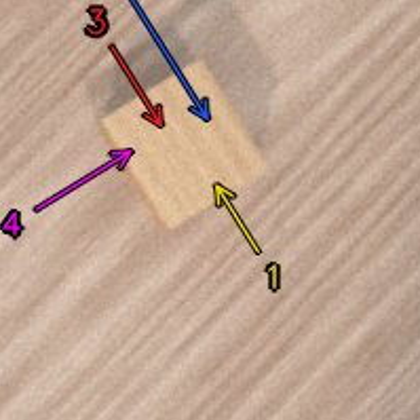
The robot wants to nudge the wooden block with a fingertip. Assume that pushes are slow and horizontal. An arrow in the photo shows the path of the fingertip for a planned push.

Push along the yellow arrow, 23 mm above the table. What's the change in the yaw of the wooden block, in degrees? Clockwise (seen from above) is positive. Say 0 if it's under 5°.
0
